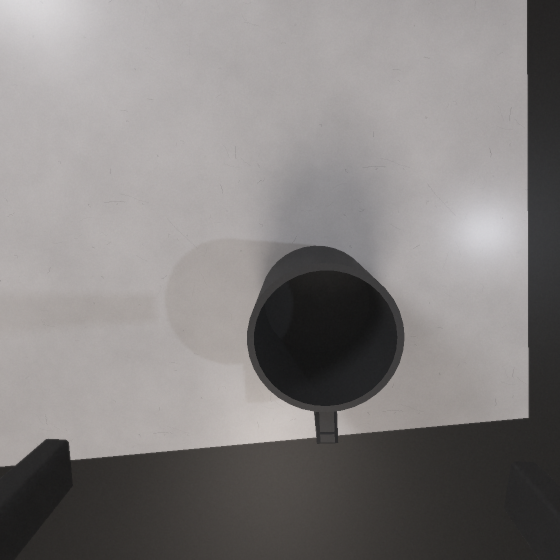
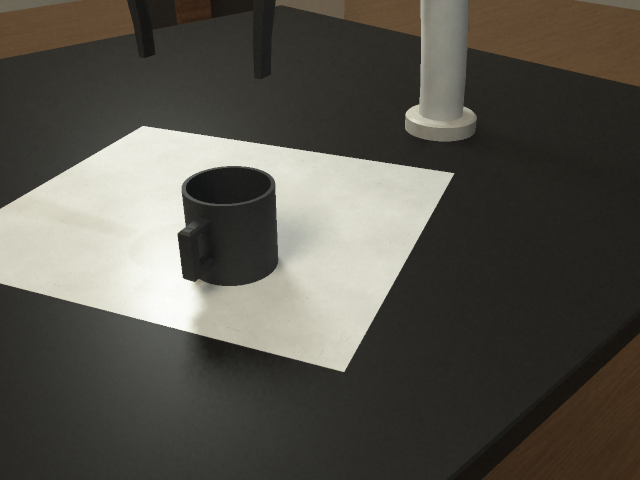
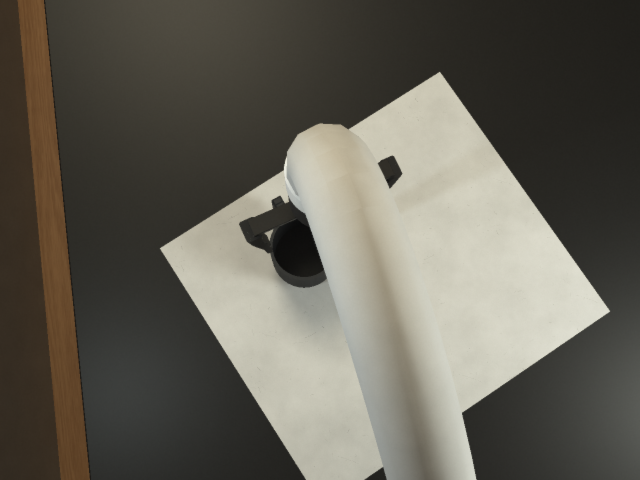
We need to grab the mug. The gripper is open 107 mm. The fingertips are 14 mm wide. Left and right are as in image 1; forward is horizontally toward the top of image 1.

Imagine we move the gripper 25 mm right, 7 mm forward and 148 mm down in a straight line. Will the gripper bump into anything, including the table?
No
